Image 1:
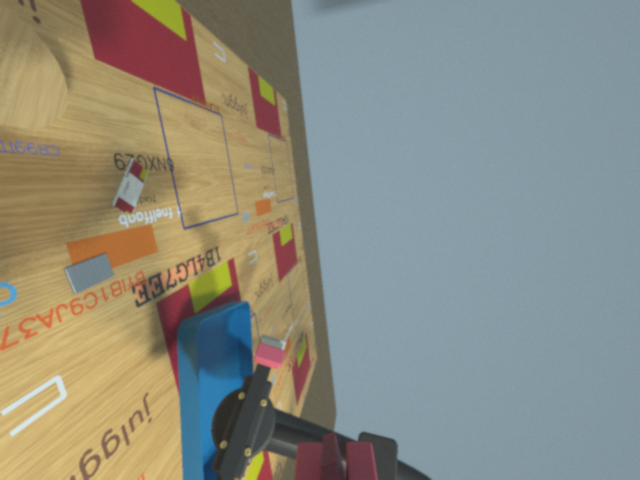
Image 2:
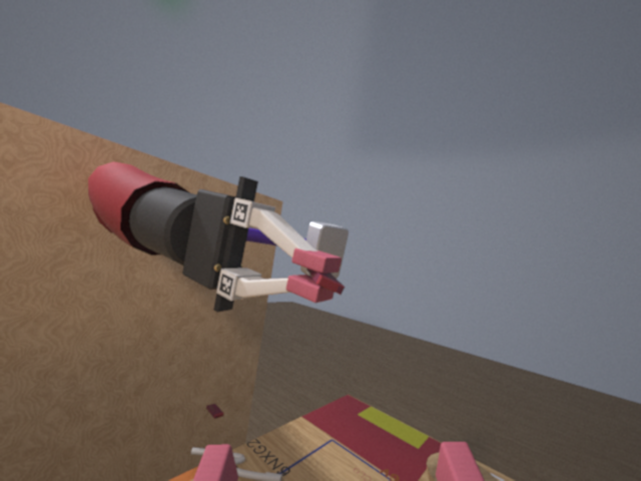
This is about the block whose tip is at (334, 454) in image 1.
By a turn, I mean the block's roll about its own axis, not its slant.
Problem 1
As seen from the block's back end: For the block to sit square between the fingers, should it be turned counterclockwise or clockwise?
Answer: clockwise
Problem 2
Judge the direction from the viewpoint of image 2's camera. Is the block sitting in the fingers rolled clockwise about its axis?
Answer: yes
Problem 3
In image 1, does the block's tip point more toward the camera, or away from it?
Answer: away
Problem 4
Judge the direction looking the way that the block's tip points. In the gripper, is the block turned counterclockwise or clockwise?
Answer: counterclockwise
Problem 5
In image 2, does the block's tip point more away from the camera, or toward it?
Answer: toward
